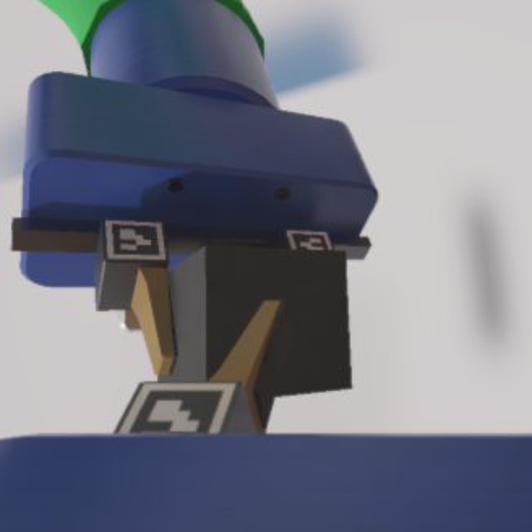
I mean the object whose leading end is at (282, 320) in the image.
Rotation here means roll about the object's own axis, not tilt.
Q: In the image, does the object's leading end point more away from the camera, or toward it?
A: Toward
